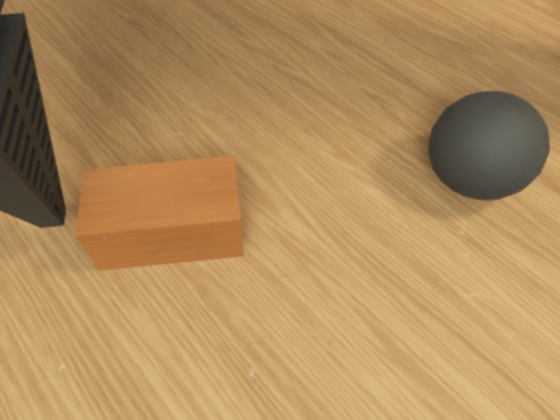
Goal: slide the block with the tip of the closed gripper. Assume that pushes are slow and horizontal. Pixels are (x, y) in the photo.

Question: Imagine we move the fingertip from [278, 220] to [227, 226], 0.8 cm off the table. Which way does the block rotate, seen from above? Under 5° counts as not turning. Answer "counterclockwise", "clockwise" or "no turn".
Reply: no turn
